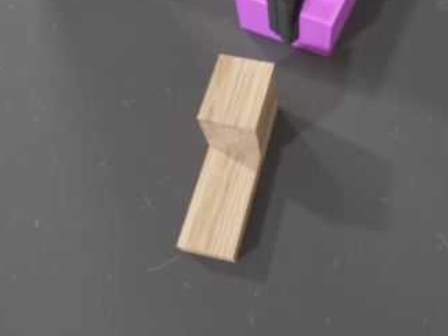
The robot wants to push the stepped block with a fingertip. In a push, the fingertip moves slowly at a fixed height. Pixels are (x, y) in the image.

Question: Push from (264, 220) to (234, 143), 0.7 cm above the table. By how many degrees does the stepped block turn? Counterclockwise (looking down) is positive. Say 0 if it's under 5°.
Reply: -26
